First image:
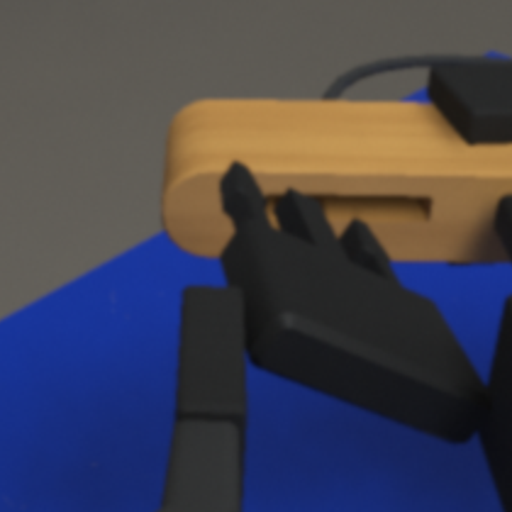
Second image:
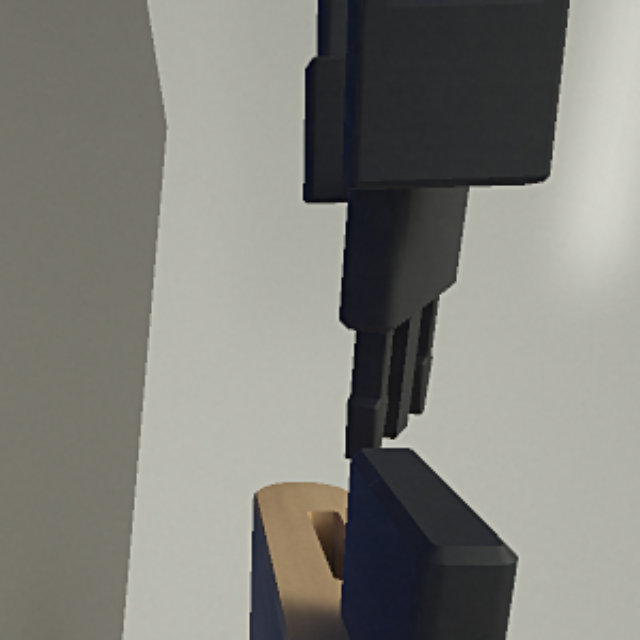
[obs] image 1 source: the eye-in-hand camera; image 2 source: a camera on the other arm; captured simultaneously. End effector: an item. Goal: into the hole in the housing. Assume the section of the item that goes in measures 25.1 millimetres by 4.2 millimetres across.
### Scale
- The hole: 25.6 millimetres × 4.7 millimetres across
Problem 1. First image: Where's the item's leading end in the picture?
(294, 204)

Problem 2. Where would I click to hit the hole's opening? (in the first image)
(348, 207)

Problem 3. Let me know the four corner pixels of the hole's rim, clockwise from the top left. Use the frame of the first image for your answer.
(265, 193), (433, 196), (429, 222), (263, 219)

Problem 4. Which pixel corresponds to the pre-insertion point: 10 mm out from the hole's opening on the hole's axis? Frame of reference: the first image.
(357, 243)

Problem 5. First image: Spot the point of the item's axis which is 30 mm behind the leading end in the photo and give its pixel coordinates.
(360, 345)

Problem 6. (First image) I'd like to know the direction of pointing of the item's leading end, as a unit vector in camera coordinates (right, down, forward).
[-0.15, -0.44, 0.89]

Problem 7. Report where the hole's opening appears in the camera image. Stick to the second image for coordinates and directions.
(336, 541)

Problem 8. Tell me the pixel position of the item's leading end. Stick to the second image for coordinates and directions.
(386, 432)

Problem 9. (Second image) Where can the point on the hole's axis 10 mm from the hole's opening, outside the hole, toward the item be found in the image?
(341, 471)

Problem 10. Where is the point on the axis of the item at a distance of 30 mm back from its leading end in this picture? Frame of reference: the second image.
(412, 206)

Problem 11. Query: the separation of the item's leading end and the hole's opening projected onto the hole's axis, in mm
12.9 mm

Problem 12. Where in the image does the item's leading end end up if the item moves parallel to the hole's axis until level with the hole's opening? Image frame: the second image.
(379, 517)

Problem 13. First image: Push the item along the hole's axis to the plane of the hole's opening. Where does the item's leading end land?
(287, 160)

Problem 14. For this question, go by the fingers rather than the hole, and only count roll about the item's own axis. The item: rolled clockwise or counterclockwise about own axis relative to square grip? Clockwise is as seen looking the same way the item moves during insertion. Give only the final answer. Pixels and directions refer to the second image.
Clockwise

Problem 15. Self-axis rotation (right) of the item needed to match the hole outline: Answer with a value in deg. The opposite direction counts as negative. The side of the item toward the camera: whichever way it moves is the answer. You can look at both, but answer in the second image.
30

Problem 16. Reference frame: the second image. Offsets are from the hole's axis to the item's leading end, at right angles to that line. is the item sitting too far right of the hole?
yes

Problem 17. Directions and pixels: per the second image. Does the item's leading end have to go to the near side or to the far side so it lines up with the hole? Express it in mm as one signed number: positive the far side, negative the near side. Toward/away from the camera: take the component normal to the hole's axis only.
-11.3

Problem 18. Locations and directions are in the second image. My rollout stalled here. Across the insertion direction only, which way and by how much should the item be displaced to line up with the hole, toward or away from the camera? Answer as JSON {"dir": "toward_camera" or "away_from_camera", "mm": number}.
{"dir": "toward_camera", "mm": 11.3}

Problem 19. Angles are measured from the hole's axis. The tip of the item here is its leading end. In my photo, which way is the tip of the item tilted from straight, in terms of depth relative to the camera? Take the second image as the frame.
Away from the camera

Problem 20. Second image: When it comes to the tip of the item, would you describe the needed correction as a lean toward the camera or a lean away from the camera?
Toward

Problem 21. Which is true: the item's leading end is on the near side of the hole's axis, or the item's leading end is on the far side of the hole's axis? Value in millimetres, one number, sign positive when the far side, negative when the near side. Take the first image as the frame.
-10.3

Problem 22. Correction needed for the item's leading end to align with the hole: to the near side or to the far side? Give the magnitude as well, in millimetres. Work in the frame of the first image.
Far side, 10.3 mm
